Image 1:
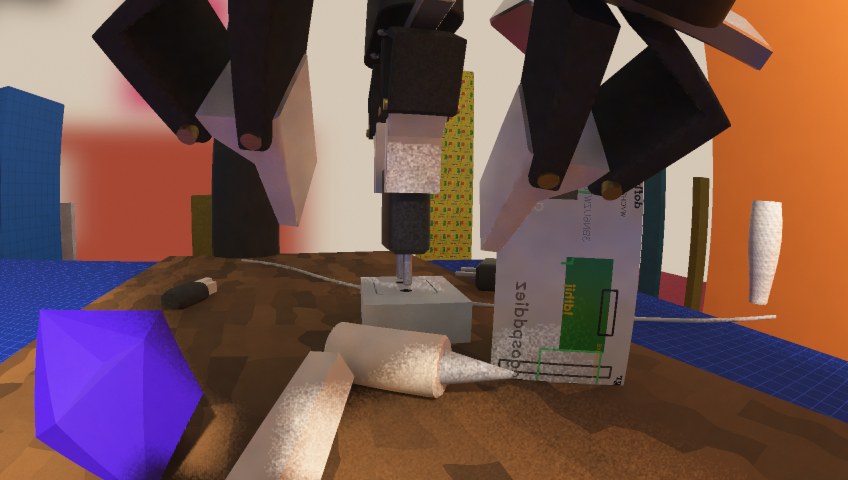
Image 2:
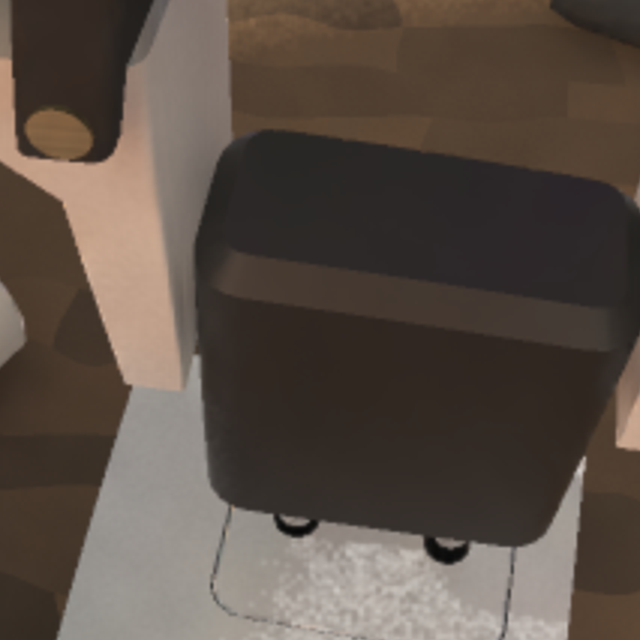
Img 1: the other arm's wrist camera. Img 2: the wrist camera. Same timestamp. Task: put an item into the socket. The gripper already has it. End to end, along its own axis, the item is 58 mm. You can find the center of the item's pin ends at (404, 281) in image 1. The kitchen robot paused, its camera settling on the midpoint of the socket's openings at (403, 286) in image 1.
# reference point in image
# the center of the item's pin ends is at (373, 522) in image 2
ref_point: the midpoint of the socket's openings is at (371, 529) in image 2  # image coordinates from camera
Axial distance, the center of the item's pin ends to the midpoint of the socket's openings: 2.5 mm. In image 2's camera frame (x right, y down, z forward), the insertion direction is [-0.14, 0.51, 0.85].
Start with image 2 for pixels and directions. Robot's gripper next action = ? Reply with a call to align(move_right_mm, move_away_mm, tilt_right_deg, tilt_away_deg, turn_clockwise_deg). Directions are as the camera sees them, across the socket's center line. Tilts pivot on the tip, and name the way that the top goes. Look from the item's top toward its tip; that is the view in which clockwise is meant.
align(-0.1, 0.2, -2, 0, 3)
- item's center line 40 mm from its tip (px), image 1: (404, 200)
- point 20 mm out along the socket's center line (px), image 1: (403, 246)
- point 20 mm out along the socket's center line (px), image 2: (381, 450)
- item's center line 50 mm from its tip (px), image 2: (420, 273)
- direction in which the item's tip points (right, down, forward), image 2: [-0.17, 0.51, 0.84]
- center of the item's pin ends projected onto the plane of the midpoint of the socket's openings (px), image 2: (372, 531)
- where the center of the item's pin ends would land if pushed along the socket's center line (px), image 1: (403, 286)
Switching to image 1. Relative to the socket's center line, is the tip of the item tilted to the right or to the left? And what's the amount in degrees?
0°
